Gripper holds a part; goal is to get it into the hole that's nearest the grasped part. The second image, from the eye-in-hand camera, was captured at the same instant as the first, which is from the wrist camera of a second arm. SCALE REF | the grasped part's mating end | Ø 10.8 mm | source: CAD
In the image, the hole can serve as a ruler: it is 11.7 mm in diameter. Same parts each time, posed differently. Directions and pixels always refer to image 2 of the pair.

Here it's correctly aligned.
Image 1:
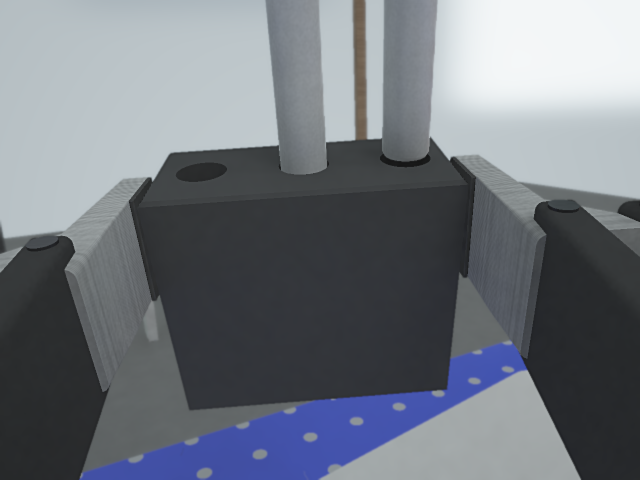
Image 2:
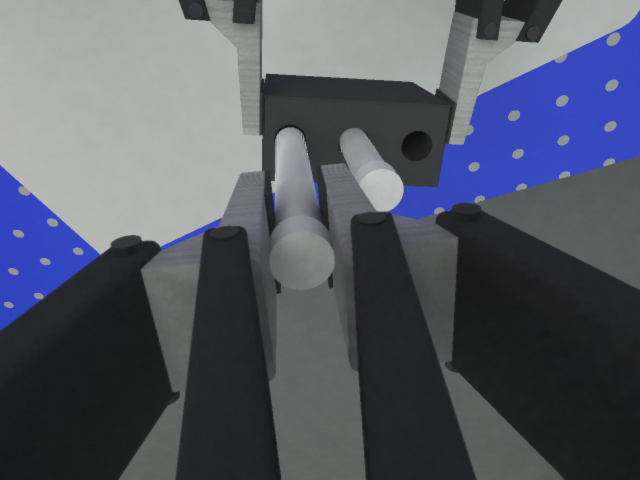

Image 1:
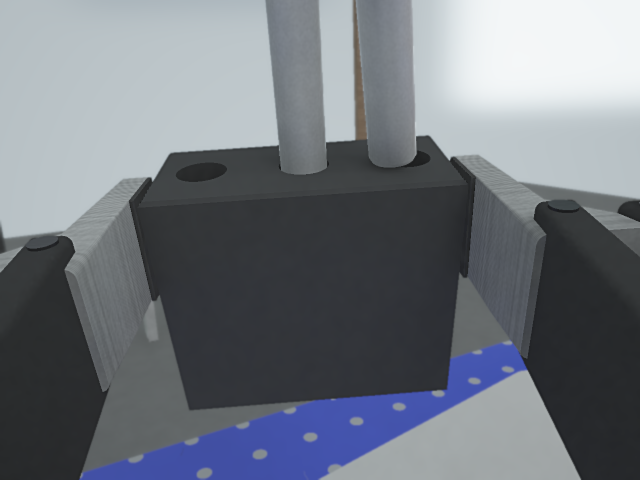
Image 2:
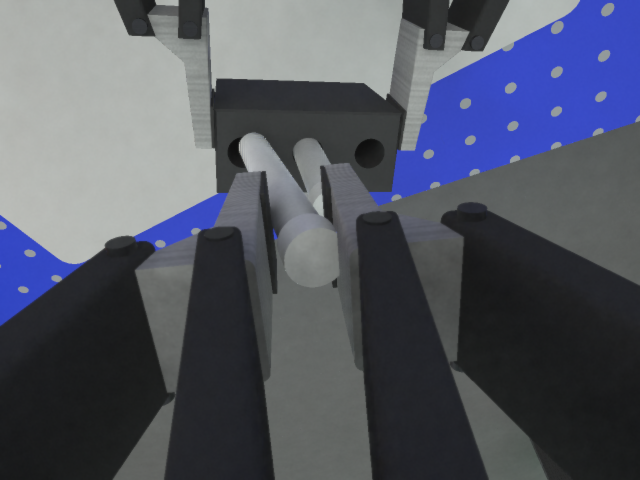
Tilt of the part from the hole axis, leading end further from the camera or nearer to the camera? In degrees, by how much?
Further, 3°
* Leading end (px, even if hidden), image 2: (253, 146)
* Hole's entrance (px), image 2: (243, 152)
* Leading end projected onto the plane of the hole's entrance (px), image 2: (253, 145)

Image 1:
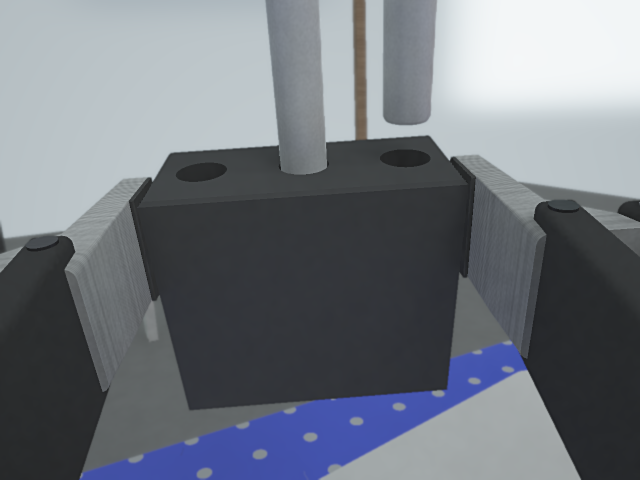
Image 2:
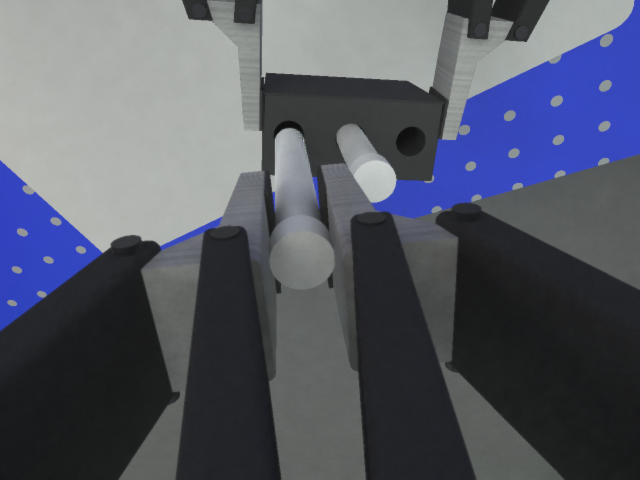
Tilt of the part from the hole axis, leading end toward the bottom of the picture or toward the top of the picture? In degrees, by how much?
0°
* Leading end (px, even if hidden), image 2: (289, 142)
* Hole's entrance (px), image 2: (289, 136)
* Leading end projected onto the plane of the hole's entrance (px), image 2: (289, 136)

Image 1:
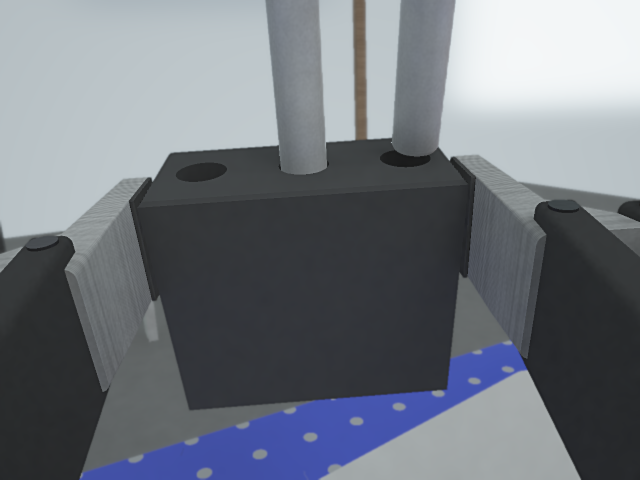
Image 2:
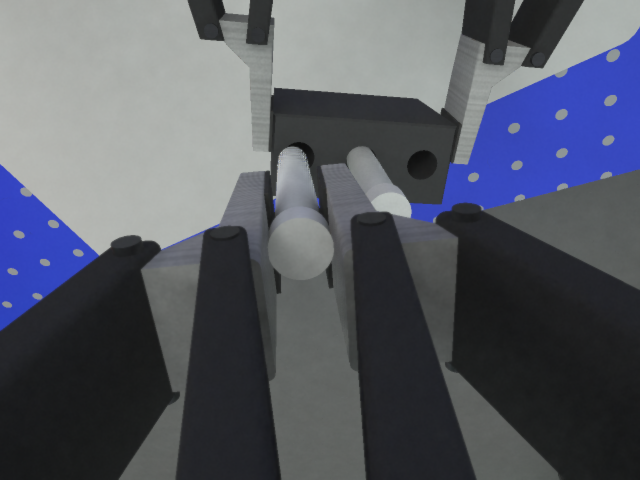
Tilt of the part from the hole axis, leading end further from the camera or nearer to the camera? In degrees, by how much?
Further, 6°
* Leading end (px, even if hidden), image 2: (292, 160)
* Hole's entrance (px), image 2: (298, 157)
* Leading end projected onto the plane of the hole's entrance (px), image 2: (292, 159)
